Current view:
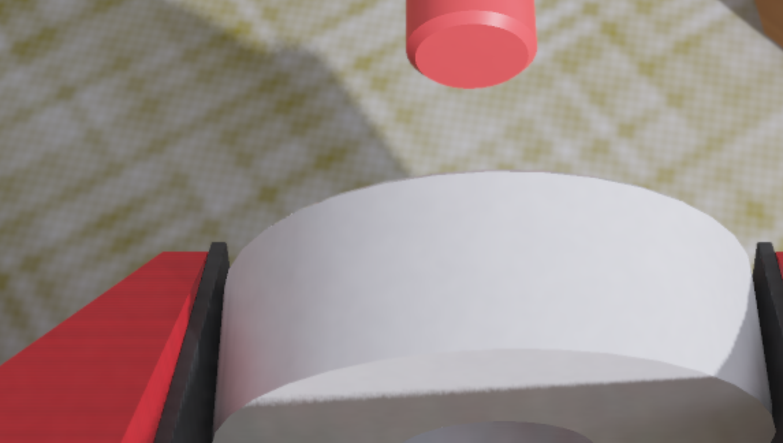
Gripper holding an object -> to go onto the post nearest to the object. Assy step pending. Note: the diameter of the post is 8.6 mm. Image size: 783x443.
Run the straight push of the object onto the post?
Yes. It's lined up and straight, so slide it straight on.
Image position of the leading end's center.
[488, 296]
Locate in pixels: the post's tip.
[471, 57]
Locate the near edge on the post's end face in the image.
[470, 24]
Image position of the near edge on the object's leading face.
[485, 166]
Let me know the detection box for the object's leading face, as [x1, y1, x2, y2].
[225, 166, 750, 389]
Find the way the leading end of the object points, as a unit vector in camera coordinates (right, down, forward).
[-0.03, -0.84, 0.54]
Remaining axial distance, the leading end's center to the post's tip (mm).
17 mm
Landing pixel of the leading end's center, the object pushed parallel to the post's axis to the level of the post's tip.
[480, 64]
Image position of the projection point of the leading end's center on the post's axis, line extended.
[480, 290]
